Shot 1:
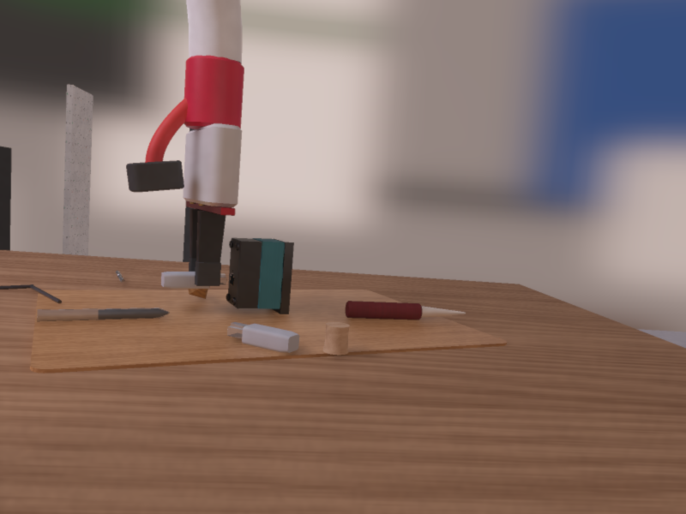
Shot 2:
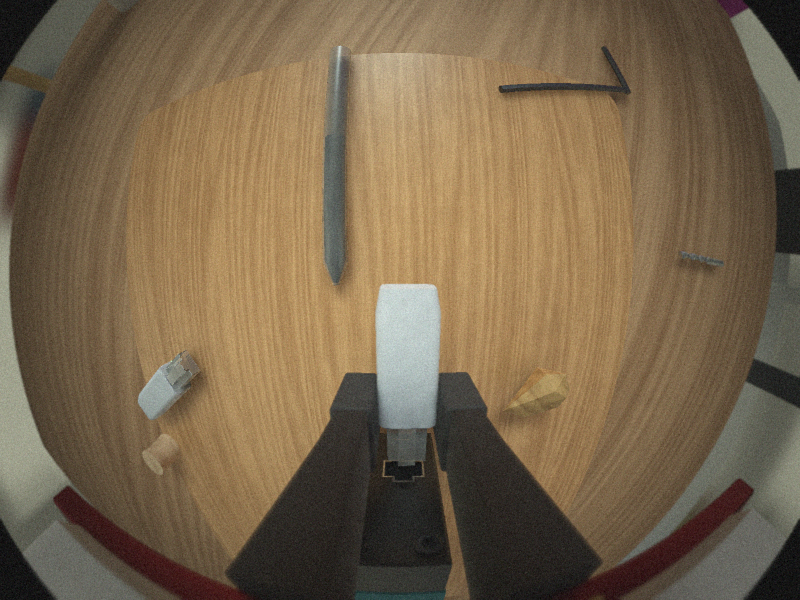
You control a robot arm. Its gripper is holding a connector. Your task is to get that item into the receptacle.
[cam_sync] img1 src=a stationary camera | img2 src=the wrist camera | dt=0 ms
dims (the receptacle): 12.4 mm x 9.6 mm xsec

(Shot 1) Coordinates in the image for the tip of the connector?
(224, 280)
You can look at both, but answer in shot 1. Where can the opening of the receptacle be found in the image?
(232, 280)
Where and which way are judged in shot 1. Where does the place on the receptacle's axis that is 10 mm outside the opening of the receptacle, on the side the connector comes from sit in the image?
(221, 280)
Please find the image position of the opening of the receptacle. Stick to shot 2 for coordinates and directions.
(403, 468)
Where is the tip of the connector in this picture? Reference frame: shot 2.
(406, 455)
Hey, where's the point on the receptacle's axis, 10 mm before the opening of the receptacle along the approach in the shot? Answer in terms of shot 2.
(403, 446)
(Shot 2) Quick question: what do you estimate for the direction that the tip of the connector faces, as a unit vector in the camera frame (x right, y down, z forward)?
[0.00, 0.99, 0.16]
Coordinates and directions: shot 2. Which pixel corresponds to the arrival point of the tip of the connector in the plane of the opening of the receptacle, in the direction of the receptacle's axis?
(406, 468)
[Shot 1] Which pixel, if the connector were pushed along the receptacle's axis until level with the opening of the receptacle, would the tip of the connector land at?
(231, 280)
